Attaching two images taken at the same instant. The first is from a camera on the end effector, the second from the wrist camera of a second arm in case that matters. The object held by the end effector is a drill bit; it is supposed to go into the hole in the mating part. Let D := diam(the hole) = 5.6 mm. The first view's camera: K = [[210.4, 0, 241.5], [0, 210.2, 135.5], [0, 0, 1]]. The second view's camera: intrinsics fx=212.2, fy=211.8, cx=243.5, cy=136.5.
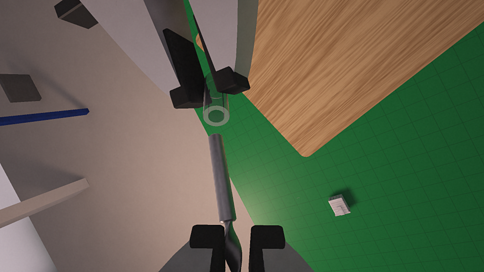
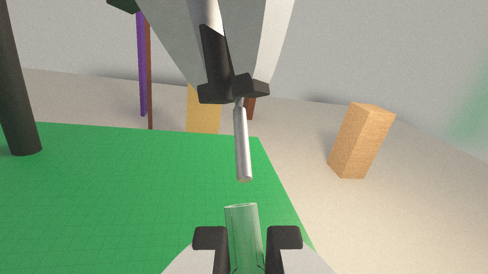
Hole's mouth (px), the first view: (216, 116)
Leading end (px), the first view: (215, 136)
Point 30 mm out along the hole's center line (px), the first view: (218, 195)
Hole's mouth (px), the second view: (240, 205)
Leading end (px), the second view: (244, 180)
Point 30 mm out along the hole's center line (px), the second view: (229, 104)
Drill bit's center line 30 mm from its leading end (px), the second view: (238, 103)
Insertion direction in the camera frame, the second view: [0.12, 0.97, -0.23]
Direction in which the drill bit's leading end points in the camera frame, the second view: [0.07, 0.84, -0.53]
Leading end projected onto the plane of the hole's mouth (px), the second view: (247, 203)
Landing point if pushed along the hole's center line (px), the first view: (214, 123)
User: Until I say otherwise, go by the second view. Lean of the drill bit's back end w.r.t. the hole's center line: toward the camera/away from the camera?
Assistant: Away
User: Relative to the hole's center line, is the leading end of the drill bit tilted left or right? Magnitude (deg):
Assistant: Left, 3 deg
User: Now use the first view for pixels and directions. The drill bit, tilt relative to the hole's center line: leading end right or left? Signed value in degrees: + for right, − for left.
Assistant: -7
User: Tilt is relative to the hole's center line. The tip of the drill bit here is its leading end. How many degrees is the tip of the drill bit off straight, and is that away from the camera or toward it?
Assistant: 18°, toward the camera
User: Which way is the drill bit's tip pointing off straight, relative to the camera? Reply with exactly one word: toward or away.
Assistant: toward
